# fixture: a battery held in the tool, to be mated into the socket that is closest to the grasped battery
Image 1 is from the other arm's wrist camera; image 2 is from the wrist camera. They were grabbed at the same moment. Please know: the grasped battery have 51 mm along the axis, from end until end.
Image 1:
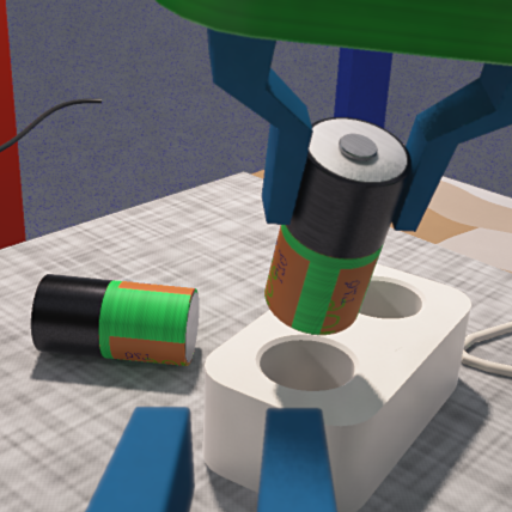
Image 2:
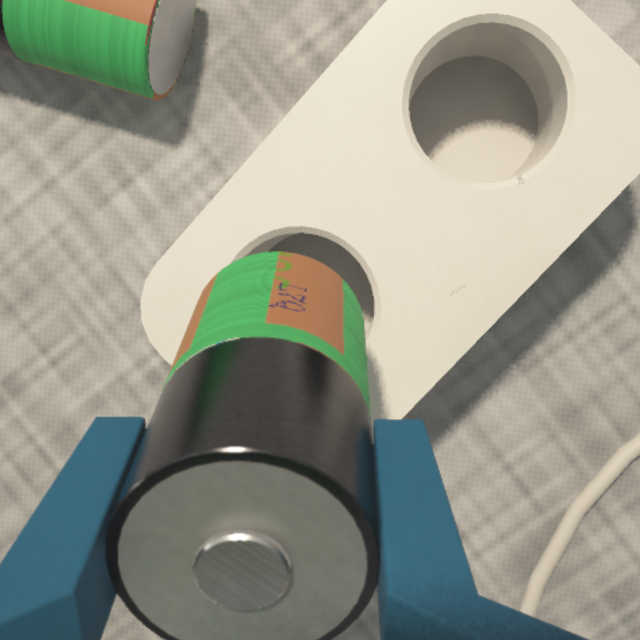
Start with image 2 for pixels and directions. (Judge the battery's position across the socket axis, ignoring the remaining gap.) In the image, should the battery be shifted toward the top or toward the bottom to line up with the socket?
Toward the top
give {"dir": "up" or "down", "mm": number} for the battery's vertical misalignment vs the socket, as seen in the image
{"dir": "down", "mm": 1.1}
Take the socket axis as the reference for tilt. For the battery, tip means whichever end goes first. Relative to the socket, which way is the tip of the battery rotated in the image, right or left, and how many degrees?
Left, 4 degrees
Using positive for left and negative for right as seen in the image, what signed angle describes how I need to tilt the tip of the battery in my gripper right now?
-4°
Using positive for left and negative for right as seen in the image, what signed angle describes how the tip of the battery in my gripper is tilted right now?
4°
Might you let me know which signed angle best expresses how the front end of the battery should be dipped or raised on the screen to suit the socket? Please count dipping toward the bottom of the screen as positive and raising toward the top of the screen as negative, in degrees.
+18°
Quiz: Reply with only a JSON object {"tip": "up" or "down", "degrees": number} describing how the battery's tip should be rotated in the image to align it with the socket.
{"tip": "down", "degrees": 18}
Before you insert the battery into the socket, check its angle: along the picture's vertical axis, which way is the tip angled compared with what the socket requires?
Up
